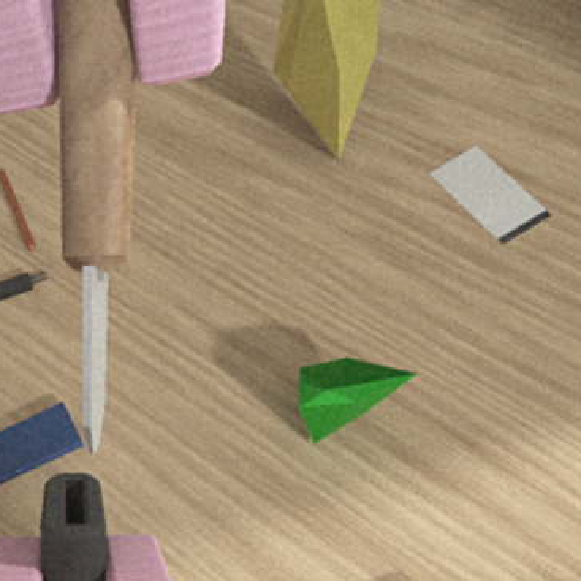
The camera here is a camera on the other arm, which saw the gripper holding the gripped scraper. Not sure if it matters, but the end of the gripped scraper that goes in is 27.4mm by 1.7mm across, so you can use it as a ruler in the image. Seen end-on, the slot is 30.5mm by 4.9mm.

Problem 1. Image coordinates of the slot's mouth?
x=75, y=497
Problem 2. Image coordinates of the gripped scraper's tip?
x=94, y=449
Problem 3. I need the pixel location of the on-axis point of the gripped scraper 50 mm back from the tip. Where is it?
x=97, y=194
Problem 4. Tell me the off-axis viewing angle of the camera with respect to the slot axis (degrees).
68 degrees
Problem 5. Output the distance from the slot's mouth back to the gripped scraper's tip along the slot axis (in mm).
13.0 mm
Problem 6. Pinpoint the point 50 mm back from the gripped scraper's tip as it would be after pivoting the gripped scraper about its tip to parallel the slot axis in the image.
x=95, y=191
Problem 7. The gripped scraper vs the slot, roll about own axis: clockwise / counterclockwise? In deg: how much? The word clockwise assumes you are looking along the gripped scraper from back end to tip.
Clockwise, 10 degrees
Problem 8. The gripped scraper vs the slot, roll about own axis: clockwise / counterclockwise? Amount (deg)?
Clockwise, 10 degrees
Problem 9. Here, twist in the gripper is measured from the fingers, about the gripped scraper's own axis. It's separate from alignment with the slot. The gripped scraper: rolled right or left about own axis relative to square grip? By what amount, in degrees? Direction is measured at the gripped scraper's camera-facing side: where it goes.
Right, 5 degrees
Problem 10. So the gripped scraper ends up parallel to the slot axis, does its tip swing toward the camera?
No
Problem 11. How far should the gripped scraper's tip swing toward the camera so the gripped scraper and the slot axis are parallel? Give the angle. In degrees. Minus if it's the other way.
-3
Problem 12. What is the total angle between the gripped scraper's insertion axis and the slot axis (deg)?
4 degrees
